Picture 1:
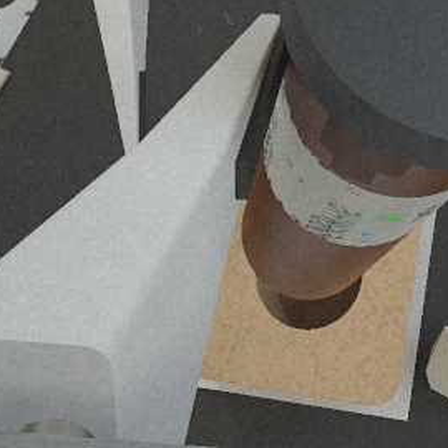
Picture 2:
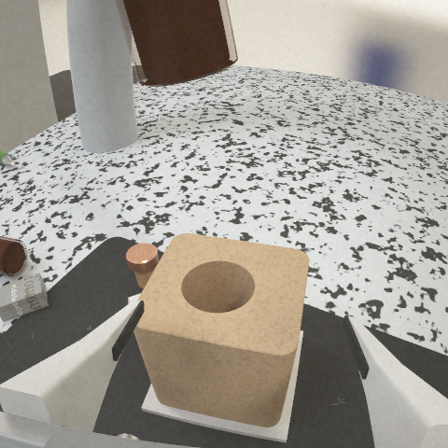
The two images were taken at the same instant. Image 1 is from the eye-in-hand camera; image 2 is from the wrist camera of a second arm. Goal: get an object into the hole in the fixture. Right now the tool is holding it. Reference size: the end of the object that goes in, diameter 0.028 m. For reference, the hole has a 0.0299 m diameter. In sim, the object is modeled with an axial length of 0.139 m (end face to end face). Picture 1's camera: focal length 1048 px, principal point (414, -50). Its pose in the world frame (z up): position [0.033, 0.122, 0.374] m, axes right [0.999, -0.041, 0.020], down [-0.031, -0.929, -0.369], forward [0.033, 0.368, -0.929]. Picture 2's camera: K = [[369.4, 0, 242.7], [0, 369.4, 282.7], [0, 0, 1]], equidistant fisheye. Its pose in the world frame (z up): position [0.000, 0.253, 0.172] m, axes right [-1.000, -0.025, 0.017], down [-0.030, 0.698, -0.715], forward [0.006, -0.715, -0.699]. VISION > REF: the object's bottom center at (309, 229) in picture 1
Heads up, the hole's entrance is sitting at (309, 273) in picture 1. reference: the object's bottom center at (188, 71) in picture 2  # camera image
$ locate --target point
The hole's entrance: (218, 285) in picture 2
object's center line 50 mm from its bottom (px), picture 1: (341, 177)
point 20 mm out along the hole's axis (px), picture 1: (303, 267)
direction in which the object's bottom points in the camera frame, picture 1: [-0.20, 0.41, 0.89]
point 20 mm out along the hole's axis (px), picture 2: (216, 246)
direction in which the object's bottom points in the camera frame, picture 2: [0.16, 0.68, 0.72]
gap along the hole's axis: 83.9 mm
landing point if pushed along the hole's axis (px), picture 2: (202, 287)
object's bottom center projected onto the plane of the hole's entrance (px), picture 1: (331, 265)

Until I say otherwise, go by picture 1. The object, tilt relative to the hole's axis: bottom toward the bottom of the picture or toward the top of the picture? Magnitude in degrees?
down, 3°

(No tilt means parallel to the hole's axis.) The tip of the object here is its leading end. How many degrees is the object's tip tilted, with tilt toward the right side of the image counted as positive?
-10°

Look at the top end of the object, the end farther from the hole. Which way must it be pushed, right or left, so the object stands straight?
Left

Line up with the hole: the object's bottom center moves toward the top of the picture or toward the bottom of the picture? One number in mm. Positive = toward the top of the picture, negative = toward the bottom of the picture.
-2.0

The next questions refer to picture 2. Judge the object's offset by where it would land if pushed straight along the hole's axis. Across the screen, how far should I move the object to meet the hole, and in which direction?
6.4 mm to the right

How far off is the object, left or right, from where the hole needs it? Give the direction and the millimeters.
6.4 mm left
